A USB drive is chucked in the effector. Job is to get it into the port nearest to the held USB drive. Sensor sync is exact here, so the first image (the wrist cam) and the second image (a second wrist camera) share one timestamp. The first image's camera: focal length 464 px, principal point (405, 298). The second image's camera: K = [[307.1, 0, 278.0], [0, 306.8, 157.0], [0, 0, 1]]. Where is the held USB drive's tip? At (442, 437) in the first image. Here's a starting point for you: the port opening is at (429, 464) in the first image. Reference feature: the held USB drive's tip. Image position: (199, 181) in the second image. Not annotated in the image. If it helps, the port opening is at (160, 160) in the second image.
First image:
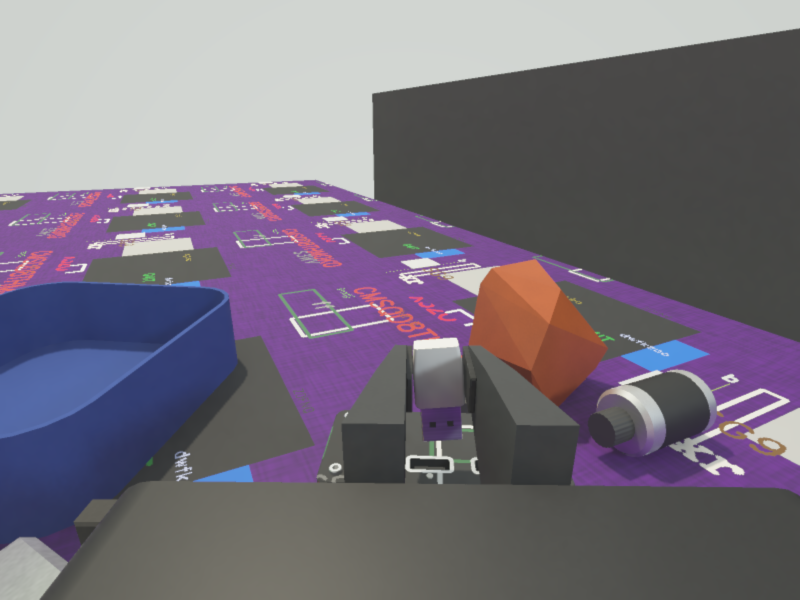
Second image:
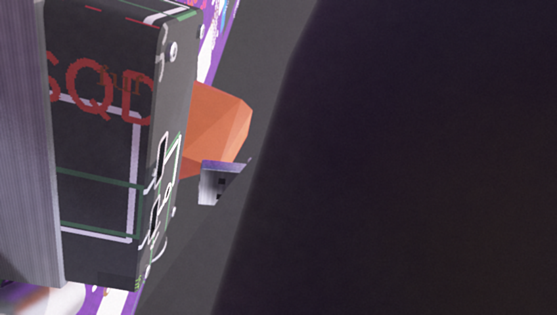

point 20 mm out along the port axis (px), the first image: (431, 409)
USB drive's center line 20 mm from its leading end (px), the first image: (438, 376)
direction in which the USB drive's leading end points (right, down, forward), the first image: [0.08, 0.97, 0.25]
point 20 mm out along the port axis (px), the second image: (237, 178)
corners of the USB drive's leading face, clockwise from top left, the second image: (202, 158), (199, 193), (197, 204), (200, 168)
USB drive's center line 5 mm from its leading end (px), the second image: (218, 183)
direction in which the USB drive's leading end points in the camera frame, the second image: [-0.98, -0.11, -0.19]
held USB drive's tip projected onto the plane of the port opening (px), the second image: (159, 172)
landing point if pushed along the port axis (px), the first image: (441, 465)
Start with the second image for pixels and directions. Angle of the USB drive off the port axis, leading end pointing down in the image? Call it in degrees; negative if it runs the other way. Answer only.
+7
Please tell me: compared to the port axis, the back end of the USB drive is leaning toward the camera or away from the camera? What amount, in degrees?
away, 2°
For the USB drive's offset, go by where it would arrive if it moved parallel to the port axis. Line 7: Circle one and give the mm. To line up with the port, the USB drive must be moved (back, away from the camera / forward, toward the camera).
Forward, toward the camera, 1.9 mm
